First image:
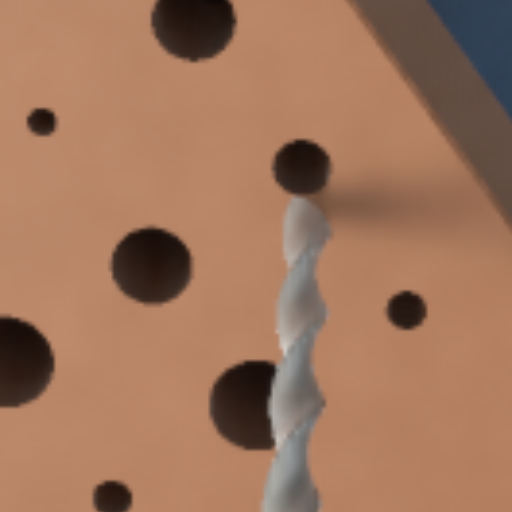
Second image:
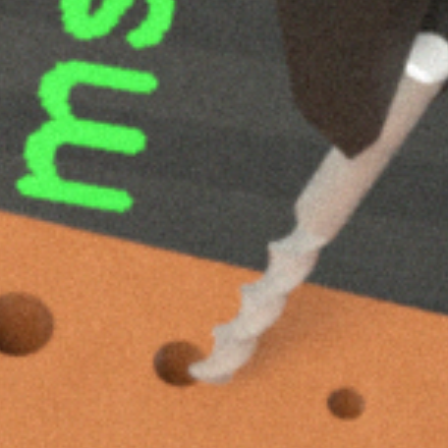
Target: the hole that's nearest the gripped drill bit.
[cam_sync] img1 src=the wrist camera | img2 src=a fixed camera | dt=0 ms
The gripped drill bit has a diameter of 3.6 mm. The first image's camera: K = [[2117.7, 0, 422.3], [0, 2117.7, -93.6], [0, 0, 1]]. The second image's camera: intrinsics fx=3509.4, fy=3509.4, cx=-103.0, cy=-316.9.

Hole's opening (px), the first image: (301, 167)
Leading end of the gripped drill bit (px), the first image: (308, 213)
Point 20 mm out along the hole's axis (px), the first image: (285, 274)
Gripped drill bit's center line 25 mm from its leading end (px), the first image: (295, 451)
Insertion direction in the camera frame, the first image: [0.00, -0.22, 0.98]
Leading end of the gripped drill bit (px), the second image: (210, 373)
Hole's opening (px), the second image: (179, 363)
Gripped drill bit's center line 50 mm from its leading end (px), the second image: (375, 132)
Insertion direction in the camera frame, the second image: [0.03, 0.66, 0.75]
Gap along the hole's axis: 1.6 mm
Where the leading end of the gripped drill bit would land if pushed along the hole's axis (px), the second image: (209, 383)
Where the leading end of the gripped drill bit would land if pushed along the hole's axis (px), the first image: (309, 205)
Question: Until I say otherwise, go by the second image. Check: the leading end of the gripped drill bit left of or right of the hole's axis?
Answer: Right
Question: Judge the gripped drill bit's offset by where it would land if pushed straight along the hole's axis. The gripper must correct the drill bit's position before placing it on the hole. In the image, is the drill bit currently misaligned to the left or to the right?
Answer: To the right
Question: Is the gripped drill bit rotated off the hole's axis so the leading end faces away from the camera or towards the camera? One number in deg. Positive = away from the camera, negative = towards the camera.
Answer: 10
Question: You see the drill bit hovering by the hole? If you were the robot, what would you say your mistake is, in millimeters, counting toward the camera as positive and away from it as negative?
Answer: +1.6 mm
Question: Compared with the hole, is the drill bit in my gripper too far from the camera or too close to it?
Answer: It's too close to the camera.
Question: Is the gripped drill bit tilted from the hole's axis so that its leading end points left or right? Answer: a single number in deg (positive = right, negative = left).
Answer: -11
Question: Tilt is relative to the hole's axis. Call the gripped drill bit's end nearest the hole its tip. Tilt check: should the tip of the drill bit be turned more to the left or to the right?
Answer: right
